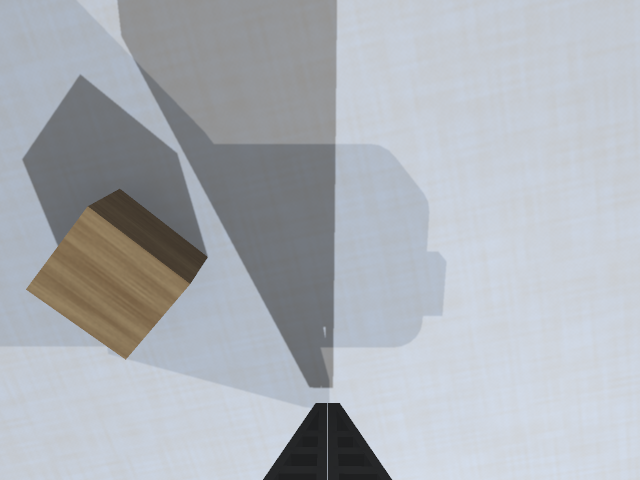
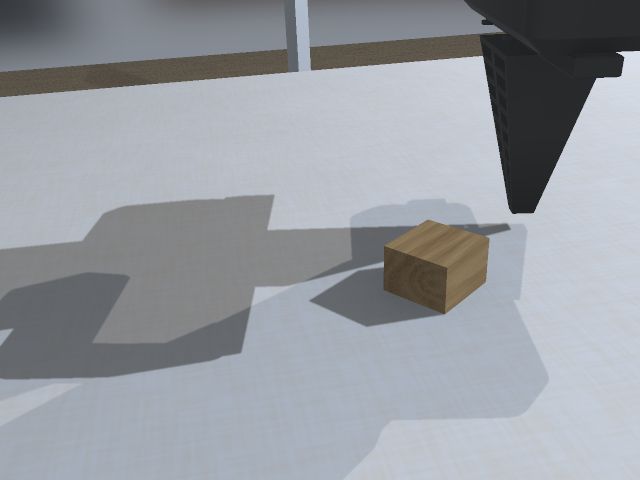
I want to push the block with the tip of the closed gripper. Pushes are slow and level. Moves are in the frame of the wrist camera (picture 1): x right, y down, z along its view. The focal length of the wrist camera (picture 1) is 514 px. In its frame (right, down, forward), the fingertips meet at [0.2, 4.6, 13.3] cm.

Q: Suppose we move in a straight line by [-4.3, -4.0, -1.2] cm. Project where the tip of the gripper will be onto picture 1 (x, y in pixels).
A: [144, 264]

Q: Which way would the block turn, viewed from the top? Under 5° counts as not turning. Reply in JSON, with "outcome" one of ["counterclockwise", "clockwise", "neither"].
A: {"outcome": "counterclockwise"}
